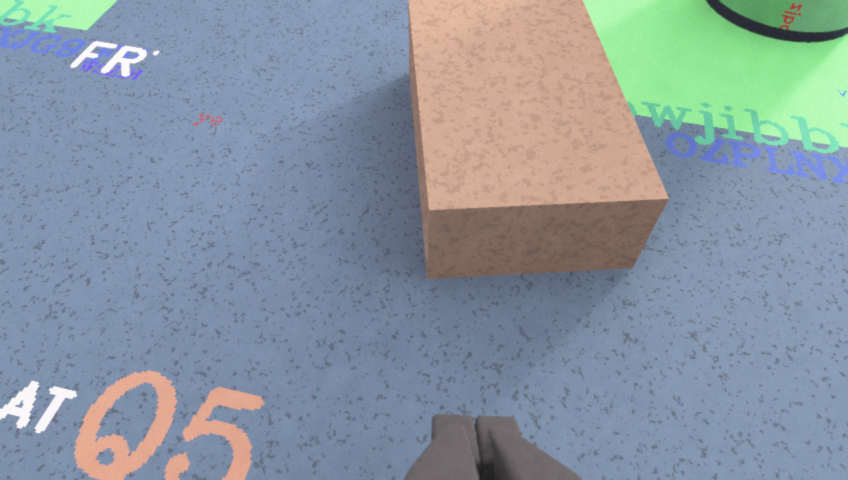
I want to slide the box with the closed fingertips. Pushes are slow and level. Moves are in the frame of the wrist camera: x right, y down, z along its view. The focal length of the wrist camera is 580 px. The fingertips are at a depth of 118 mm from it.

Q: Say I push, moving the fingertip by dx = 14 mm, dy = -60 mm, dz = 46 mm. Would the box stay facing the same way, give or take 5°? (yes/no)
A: yes
